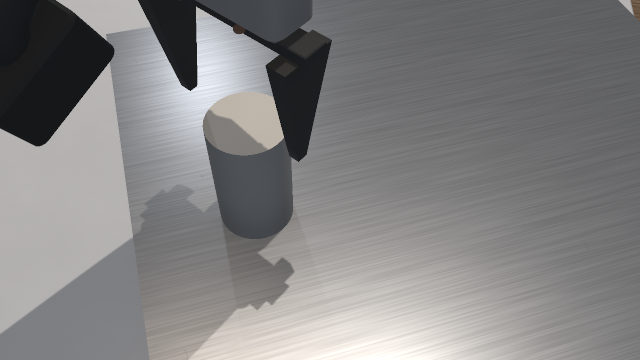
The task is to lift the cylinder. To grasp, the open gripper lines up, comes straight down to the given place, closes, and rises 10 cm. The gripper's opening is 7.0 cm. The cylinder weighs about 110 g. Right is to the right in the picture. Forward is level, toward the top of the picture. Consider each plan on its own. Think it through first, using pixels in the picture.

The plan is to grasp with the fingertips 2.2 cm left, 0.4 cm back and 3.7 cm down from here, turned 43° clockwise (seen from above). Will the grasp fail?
Open fingertips: [205, 124] and [207, 223]
Their height above the table: 4.1 cm
Way in: clear.
The fingers overlap it by 3.4 cm from their tips.
They meet a corner or a slope.
That's too steep for friction to hold.
Answer: Yes

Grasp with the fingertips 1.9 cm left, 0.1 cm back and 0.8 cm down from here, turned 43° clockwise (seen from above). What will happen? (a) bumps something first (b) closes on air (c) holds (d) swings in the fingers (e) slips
Open fingertips: [204, 85] and [207, 185]
Their height above the table: 7.0 cm
Way in: clear.
The fingers overlap it by 0.6 cm from their tips.
They meet a corner or a slope.
That's too steep for friction to hold.
Answer: e

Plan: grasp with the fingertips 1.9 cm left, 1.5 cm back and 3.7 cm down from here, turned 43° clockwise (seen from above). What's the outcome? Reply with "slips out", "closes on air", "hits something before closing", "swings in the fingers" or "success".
Open fingertips: [209, 139] and [212, 242]
Their height above the table: 4.2 cm
Way in: clear.
The fingers overlap it by 3.5 cm from their tips.
They meet a corner or a slope.
That's too steep for friction to hold.
Answer: slips out

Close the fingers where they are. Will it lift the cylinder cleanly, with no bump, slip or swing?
Open fingertips: [193, 88] and [293, 153]
Their height above the table: 7.8 cm
Way in: clear.
Between the pads: nothing. They close 0.2 cm short of it.
Answer: No

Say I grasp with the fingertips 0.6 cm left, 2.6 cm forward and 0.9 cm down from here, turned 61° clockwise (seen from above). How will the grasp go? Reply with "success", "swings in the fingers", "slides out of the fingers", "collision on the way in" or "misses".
Open fingertips: [218, 143] and [252, 54]
Their height above the table: 7.0 cm
Way in: a finger hits the cylinder at [218, 142].
Answer: collision on the way in

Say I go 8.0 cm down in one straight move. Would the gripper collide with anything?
Path of the gripper's tip: [241, 119] to [253, 209]
Height above the table: 7.8 cm to -0.1 cm
After 6.9 cm, the body of the gripper hits the cylinder at [282, 140].
Answer: Yes
